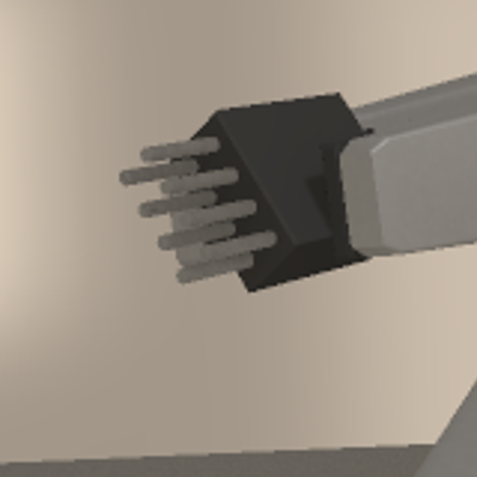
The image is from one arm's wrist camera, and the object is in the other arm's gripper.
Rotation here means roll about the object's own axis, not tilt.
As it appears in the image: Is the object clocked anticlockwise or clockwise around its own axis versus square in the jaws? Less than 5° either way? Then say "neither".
anticlockwise
